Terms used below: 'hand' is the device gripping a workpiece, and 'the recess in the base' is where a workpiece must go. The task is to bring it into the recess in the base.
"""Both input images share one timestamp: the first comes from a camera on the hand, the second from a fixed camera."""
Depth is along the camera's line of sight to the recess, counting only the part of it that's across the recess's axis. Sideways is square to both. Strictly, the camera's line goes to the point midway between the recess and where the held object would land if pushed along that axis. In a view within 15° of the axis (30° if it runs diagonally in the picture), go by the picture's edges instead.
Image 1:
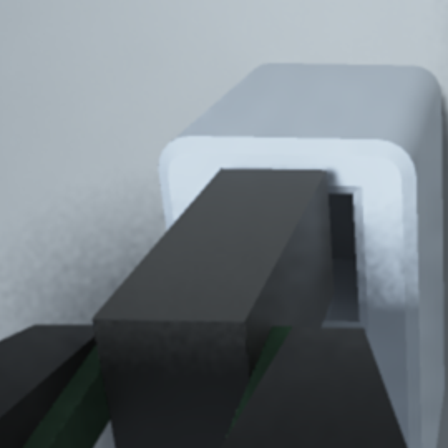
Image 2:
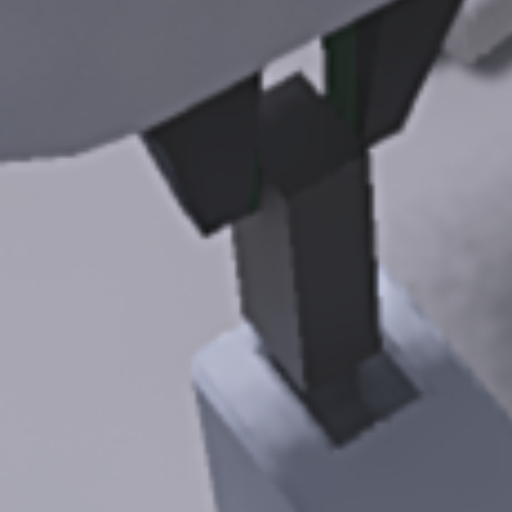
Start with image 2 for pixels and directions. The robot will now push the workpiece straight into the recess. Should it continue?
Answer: Not yet. Shift the workpiece 3.7 mm right and 4.1 mm to the near side. Then slide it straight in.
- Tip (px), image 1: [279, 231]
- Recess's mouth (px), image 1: [299, 262]
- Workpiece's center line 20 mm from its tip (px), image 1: [242, 296]
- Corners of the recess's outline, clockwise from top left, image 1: [236, 194], [351, 196], [358, 325], [249, 323]
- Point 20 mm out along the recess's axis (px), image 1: [264, 327]
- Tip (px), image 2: [312, 333]
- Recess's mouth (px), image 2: [343, 371]
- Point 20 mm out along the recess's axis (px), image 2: [335, 286]
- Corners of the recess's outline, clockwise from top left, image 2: [264, 352], [351, 302], [422, 390], [335, 442]
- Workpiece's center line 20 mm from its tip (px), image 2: [303, 246]
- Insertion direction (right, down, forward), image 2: [-0.01, 0.48, 0.88]
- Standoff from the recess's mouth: 3.8 mm
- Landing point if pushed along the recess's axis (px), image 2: [313, 349]
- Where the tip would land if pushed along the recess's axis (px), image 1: [285, 221]
